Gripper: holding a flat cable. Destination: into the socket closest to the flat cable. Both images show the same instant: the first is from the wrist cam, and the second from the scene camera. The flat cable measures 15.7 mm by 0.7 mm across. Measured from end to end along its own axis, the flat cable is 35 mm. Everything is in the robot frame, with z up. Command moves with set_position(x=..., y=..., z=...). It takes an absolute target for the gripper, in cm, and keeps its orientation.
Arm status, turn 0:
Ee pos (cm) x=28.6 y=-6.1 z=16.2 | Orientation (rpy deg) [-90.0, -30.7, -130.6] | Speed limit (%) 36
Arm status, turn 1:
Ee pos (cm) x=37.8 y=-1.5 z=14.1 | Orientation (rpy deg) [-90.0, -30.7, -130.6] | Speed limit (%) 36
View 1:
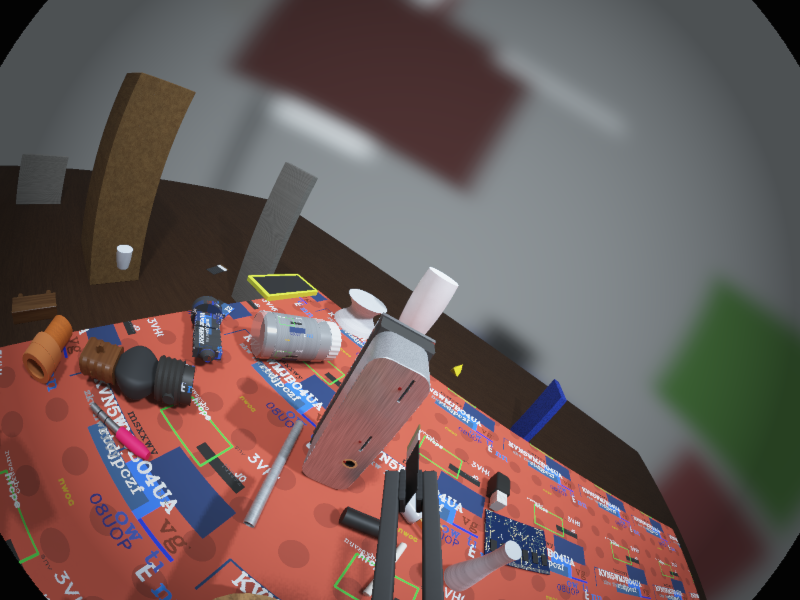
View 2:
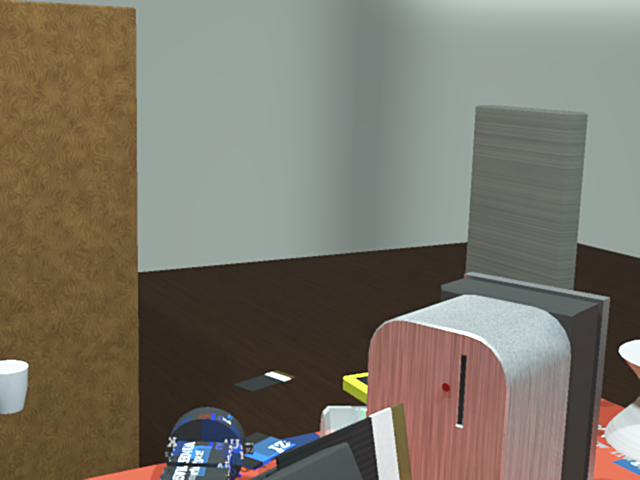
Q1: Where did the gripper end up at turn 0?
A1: x=28.6 y=-6.1 z=16.2
